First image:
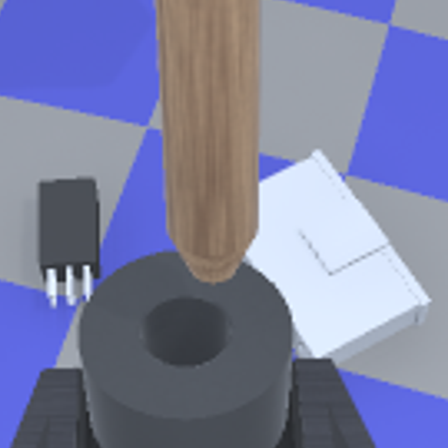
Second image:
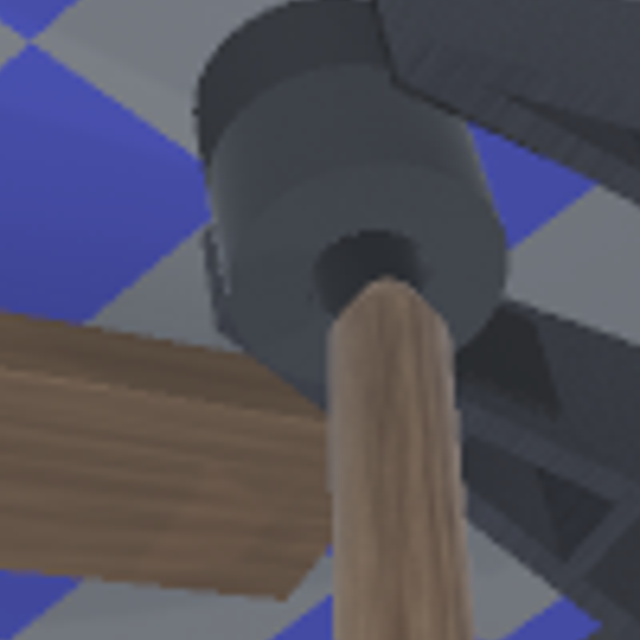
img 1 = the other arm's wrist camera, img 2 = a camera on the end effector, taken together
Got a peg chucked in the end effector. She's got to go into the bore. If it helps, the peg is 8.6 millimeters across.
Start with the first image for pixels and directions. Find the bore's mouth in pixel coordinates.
x=185, y=329

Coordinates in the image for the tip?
x=213, y=268

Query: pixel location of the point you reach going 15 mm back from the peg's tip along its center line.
x=210, y=138

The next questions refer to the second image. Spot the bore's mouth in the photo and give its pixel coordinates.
x=369, y=278

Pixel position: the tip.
x=387, y=303

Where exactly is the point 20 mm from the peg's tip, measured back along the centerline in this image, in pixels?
x=396, y=475

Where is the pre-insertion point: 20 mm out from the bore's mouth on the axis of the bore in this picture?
x=415, y=456

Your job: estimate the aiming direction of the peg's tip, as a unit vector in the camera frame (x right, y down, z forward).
[-0.05, -0.76, 0.65]

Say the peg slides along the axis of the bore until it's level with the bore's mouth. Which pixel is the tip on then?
x=371, y=244

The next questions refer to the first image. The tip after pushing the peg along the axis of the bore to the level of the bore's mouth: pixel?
x=213, y=315

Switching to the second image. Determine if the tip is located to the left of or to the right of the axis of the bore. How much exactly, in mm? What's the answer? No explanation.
Right, 0.8 mm

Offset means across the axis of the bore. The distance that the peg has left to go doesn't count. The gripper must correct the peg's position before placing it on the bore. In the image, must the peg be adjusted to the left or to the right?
To the left

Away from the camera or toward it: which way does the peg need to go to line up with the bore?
away

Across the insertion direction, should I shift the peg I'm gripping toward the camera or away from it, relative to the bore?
I should shift it away from the camera.

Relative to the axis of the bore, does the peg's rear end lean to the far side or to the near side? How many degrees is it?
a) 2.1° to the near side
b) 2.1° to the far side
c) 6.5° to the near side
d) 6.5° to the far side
c

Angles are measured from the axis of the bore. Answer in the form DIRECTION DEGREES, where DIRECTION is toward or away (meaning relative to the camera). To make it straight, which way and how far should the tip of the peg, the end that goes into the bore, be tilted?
toward 6.5

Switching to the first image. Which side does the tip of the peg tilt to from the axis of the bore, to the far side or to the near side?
Near side
